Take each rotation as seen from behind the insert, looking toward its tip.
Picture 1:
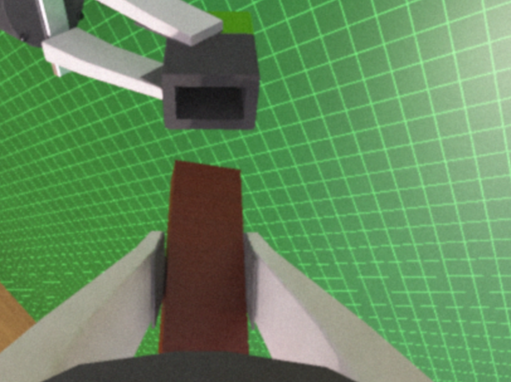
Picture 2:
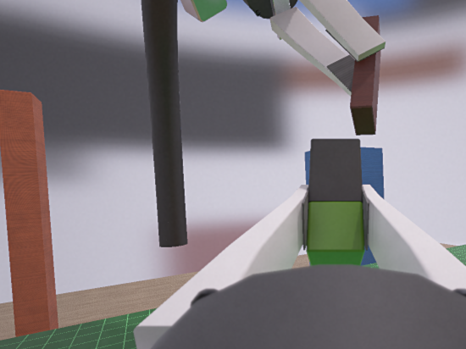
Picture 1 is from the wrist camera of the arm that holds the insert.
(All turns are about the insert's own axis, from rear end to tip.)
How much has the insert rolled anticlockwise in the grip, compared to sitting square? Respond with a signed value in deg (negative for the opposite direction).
-11
